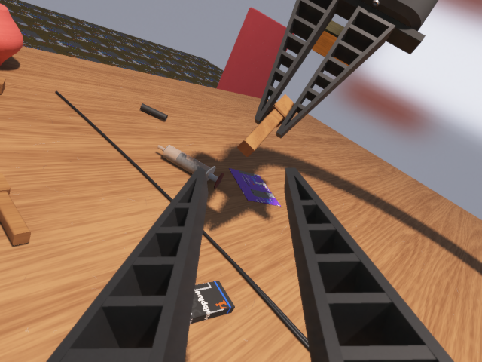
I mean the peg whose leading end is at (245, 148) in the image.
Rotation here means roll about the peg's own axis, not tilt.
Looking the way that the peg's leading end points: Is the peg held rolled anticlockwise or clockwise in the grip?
Anticlockwise
